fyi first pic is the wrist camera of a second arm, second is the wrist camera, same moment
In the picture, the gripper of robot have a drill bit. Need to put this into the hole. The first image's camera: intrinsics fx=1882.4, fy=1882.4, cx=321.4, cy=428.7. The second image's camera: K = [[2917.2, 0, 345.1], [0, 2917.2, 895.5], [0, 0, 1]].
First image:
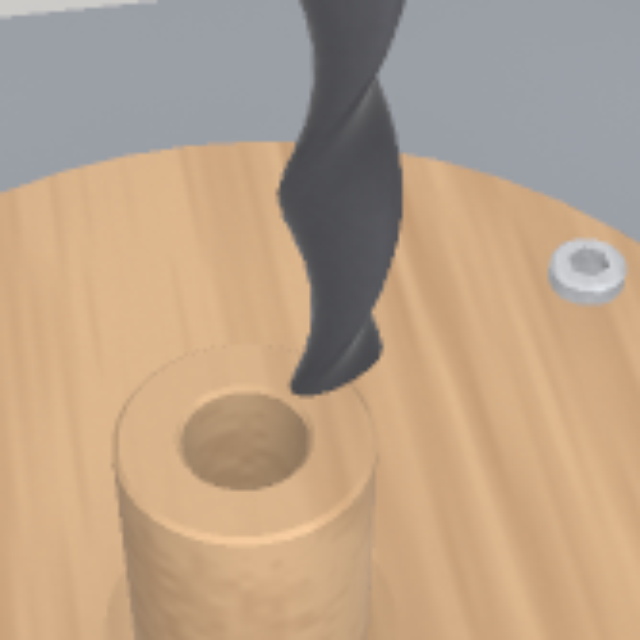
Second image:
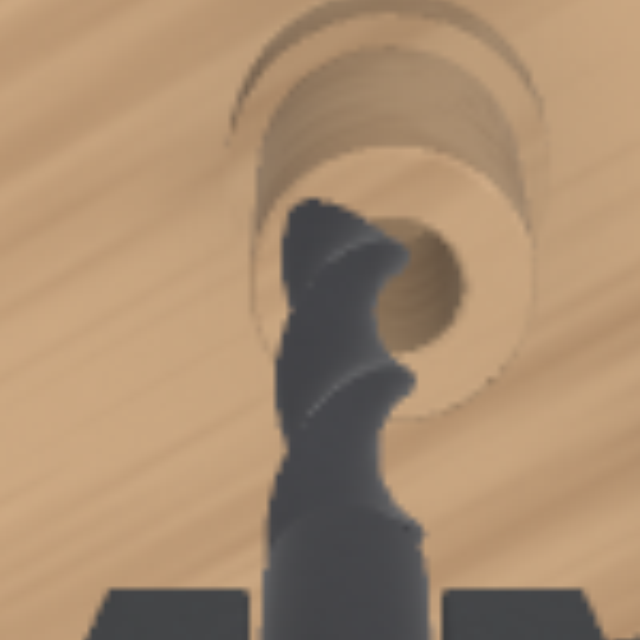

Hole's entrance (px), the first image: (244, 436)
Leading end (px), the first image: (336, 366)
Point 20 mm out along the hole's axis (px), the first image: (236, 203)
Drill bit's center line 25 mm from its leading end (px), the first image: (343, 38)
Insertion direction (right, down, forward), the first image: [-0.01, 0.65, 0.76]
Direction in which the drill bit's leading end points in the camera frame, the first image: [-0.01, 0.65, 0.76]
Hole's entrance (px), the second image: (393, 290)
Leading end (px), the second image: (345, 239)
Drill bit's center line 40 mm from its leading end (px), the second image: (345, 547)
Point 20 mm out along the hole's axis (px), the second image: (398, 425)
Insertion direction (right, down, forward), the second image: [0.00, -0.53, 0.85]
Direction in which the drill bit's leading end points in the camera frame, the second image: [0.00, -0.53, 0.85]
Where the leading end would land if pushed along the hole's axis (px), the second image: (345, 204)
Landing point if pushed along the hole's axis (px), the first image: (335, 426)
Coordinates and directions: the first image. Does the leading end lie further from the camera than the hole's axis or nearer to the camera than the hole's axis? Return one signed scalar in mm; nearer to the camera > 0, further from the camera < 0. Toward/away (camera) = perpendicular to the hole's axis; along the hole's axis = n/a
-1
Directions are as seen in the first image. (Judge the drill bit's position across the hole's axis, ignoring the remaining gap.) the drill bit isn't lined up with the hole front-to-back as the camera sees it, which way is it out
back, away from the camera
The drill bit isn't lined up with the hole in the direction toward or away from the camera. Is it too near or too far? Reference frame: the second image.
Too near
